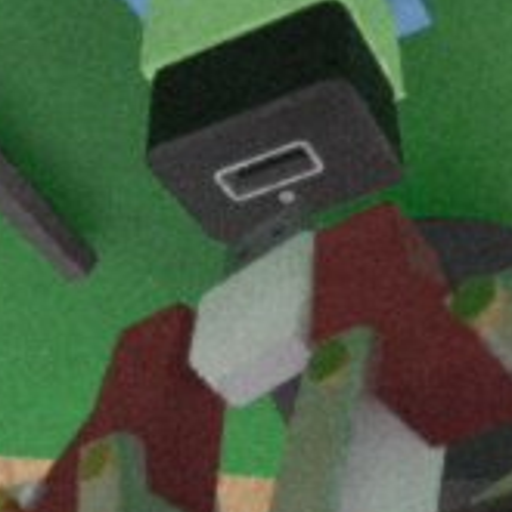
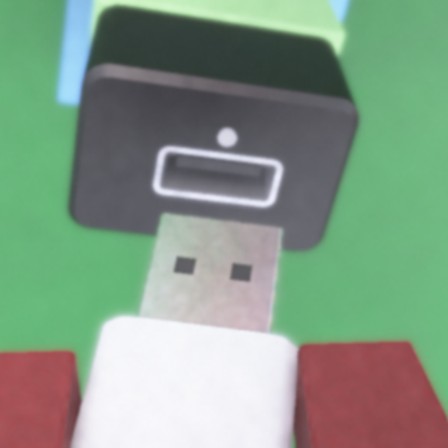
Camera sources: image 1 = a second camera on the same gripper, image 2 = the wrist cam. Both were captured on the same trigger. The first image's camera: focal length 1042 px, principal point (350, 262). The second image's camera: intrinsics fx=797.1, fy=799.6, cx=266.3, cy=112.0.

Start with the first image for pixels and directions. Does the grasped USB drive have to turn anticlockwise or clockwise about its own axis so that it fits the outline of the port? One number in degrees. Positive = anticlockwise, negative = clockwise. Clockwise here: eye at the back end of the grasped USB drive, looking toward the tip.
-9
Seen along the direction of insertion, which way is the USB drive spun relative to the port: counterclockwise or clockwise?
It's spun counterclockwise.
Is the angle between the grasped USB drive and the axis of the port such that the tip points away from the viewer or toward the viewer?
Away
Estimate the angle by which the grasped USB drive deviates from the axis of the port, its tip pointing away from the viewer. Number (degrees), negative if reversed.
21
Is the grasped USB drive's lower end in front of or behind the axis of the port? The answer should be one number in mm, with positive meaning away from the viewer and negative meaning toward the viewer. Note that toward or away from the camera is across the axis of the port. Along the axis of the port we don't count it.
1
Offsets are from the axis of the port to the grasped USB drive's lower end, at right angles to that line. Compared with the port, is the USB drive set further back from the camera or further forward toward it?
Further back
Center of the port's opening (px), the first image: (268, 171)
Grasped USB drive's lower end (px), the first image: (273, 234)
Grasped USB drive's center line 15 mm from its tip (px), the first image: (269, 295)
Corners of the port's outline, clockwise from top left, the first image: (217, 175), (302, 143), (319, 167), (236, 198)
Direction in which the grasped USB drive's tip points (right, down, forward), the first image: [-0.03, -0.50, 0.86]
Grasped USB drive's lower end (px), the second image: (222, 231)
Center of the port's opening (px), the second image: (218, 177)
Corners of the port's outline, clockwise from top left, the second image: (165, 150), (278, 165), (268, 202), (158, 188)
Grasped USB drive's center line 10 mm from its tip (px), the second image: (205, 322)
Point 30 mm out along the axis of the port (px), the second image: (231, 392)
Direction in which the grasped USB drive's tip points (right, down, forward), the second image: [0.11, -0.73, 0.67]
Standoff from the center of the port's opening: 11 mm
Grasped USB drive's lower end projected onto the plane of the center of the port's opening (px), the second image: (218, 171)
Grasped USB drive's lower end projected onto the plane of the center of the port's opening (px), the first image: (272, 174)
